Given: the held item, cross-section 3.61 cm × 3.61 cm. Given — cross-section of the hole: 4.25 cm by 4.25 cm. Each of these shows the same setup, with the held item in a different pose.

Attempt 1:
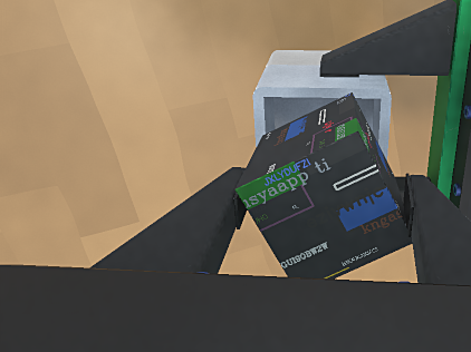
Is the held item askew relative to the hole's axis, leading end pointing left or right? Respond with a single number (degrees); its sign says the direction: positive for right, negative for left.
1

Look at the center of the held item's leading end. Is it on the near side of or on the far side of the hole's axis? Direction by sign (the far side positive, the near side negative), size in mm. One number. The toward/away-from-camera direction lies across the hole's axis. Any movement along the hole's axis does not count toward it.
-0.5

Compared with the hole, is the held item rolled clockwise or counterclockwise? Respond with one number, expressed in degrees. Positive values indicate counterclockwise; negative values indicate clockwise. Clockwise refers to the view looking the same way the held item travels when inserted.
27

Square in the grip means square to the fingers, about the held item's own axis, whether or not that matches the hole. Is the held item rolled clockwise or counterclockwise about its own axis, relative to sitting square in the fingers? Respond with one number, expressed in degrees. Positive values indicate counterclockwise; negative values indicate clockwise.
28

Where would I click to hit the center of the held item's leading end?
(329, 155)

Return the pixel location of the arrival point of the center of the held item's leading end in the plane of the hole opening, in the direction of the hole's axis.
(329, 148)

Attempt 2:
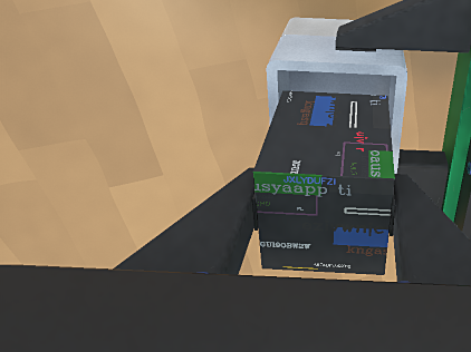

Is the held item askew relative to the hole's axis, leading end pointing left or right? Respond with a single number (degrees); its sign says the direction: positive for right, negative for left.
0

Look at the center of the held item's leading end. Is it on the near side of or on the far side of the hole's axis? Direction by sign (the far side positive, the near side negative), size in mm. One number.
0.8

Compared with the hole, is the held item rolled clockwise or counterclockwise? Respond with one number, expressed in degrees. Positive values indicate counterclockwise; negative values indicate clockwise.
0

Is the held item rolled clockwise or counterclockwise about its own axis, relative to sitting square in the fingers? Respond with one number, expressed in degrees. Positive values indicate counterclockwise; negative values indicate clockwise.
-1

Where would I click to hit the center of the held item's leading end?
(334, 136)

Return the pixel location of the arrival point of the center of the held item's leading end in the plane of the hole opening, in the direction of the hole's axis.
(335, 125)

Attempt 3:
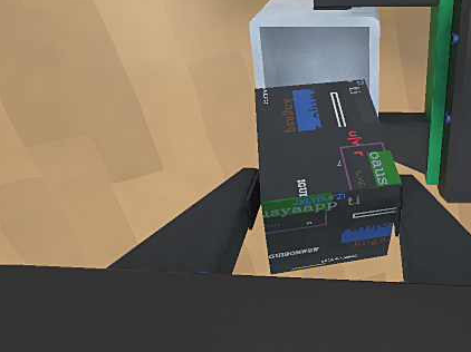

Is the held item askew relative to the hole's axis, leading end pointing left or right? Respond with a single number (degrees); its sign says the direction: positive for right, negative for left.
-17

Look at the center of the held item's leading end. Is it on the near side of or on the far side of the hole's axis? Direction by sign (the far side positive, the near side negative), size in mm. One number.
6.4

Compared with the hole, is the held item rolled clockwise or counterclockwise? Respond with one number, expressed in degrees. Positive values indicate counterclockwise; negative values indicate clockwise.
-2

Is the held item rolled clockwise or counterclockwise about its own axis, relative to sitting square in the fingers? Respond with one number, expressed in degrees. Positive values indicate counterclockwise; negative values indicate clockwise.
-2

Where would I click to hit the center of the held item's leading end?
(311, 122)

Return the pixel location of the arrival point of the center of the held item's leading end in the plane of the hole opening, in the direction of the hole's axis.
(318, 93)

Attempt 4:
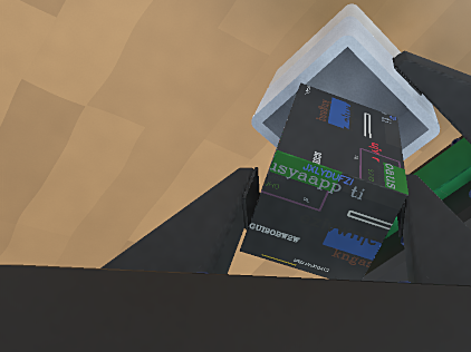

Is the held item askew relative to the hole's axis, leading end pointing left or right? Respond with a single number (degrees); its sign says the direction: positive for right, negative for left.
0

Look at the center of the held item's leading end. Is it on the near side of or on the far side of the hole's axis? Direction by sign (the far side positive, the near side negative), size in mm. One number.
6.9

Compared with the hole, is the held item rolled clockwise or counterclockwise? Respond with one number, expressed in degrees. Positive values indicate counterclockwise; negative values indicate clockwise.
26

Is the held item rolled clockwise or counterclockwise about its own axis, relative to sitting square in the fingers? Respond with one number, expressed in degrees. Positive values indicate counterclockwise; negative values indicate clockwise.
-19

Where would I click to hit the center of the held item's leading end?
(331, 141)

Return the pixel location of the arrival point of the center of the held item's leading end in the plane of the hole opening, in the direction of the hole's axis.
(331, 141)

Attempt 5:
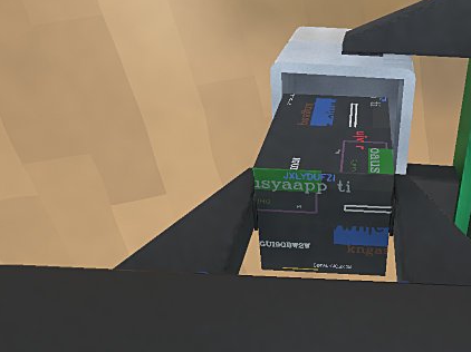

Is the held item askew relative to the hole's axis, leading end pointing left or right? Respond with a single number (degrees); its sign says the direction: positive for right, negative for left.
-2

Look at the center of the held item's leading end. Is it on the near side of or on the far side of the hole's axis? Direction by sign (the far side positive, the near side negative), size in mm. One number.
3.7

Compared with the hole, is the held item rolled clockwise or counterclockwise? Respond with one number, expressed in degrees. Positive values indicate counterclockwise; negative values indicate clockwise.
0

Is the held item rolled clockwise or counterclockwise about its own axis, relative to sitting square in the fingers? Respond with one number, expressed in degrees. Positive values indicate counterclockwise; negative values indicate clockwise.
0

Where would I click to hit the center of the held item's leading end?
(335, 139)

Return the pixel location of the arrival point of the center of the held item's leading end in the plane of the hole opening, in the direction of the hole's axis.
(335, 138)
